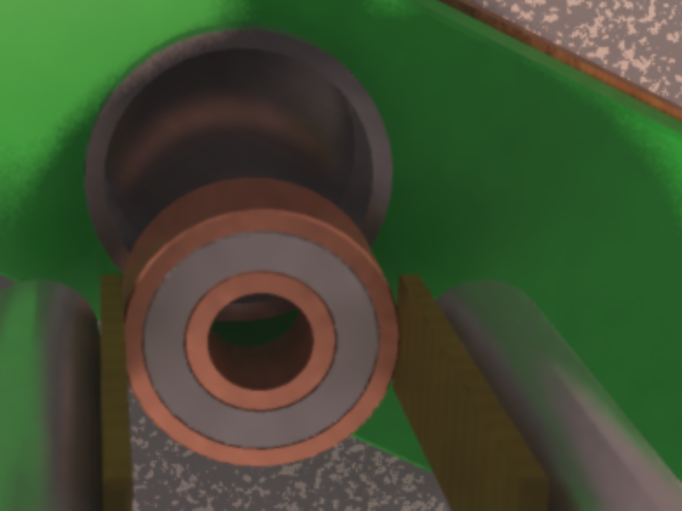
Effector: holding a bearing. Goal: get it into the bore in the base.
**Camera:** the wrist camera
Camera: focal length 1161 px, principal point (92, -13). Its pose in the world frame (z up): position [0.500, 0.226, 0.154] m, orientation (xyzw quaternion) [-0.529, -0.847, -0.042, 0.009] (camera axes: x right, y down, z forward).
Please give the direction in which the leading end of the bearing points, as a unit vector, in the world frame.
[-0.16, 0.01, -0.99]

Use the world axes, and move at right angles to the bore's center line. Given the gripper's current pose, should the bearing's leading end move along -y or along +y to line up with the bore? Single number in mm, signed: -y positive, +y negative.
7.6

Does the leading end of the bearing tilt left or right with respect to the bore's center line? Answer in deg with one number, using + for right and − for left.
1

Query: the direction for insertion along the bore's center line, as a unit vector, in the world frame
[-0.15, 0.00, -0.99]

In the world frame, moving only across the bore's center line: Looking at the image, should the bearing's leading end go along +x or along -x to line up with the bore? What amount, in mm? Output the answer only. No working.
11.6 mm -x

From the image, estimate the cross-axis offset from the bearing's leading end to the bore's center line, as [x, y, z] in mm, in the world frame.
[-11.6, -7.6, 1.7]

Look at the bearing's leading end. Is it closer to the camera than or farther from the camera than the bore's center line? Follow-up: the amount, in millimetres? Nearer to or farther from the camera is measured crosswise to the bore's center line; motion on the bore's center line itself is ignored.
13.7 mm farther

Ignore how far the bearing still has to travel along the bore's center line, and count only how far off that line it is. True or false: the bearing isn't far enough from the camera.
False
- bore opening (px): (238, 178)
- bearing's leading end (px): (250, 300)
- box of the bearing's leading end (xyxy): [120, 177, 380, 418]
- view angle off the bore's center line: 22°
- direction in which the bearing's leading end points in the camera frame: [0.02, -0.19, 0.98]

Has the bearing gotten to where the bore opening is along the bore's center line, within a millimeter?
yes
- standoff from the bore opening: 0.4 mm
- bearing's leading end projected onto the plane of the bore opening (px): (249, 299)
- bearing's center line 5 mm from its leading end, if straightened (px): (256, 322)
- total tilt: 1°
